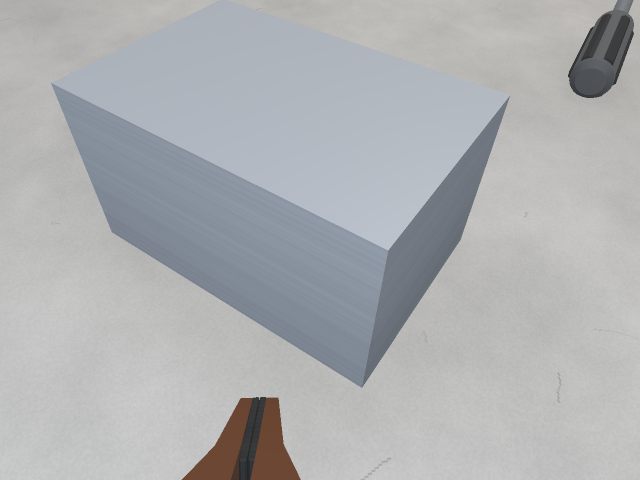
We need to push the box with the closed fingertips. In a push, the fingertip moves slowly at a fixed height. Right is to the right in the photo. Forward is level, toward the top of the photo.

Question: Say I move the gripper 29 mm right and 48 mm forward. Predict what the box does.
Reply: It slides, and turns counterclockwise by about 25° (seen from above).
